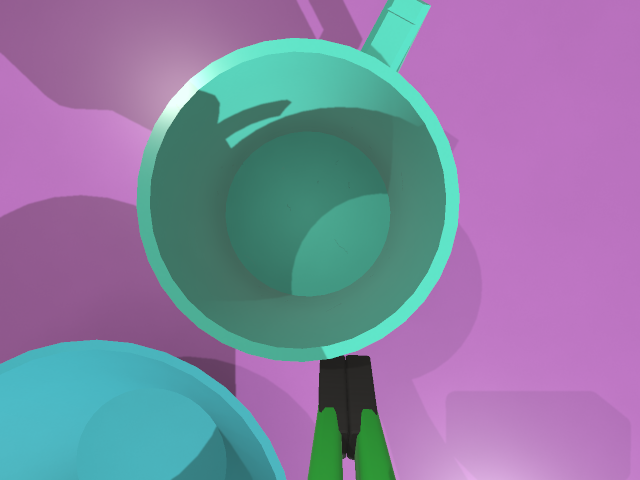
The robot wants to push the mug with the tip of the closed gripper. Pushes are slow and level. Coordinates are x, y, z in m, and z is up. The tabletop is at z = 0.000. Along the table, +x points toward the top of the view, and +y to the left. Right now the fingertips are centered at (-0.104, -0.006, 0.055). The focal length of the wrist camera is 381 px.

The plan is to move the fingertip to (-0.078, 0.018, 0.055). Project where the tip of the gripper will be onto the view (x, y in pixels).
(274, 291)

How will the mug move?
It slides, and turns clockwise by about 20° (seen from above).
